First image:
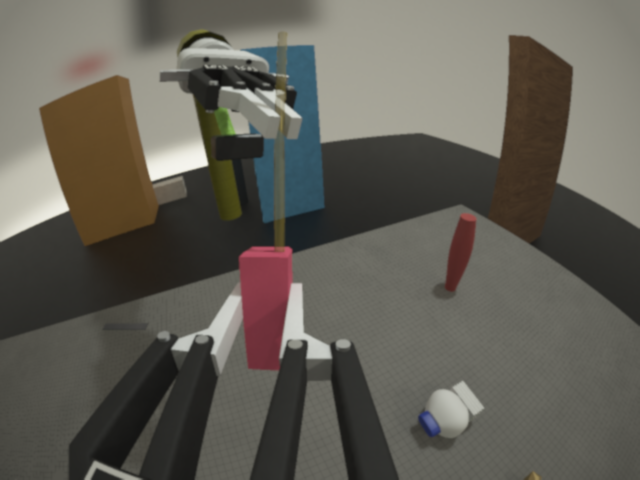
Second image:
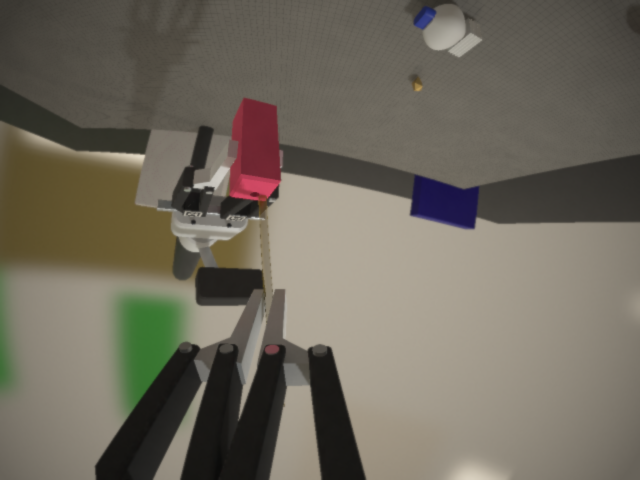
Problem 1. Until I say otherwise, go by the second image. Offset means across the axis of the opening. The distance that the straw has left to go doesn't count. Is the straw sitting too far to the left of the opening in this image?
No

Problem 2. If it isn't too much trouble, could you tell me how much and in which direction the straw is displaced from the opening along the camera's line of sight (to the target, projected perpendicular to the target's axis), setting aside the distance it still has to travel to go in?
3 mm away from the camera

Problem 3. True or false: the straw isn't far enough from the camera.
False
